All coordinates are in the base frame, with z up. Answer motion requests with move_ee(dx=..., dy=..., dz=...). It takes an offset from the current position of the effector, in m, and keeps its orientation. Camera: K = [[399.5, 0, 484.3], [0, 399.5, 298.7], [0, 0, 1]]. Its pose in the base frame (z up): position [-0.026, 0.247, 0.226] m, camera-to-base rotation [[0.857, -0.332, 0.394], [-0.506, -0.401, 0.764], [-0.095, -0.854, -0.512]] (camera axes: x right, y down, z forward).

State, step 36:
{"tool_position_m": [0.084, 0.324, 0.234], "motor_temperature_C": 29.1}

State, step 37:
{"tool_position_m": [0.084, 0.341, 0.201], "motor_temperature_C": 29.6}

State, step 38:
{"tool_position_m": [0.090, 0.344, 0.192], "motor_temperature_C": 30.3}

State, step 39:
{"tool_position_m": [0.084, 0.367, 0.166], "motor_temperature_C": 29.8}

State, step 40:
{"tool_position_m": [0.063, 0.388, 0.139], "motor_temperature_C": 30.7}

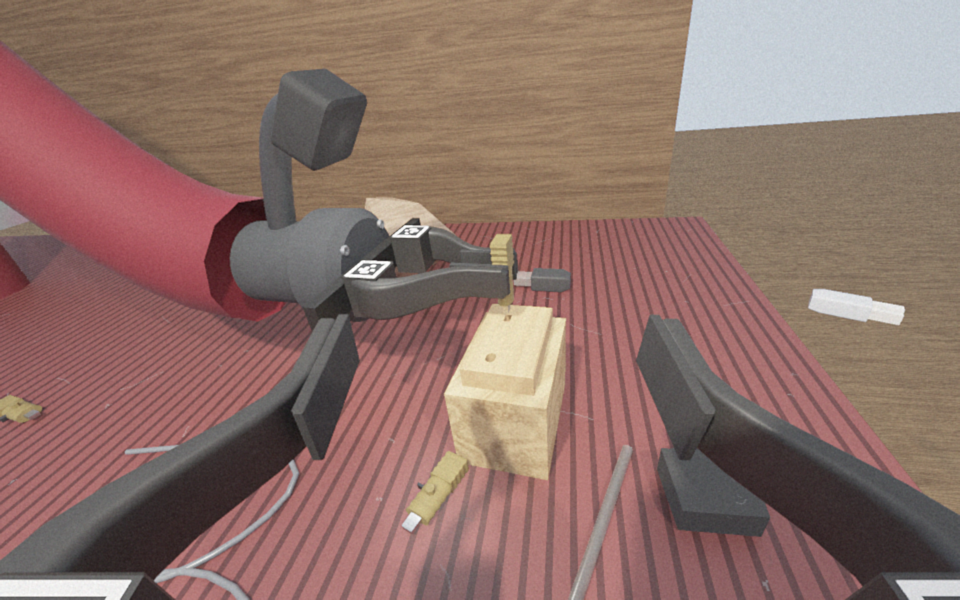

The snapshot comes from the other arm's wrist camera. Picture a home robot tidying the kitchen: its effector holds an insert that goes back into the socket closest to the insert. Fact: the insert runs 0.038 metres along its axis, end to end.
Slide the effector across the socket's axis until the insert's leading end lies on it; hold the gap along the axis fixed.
move_ee(dx=0.000, dy=0.000, dz=0.000)
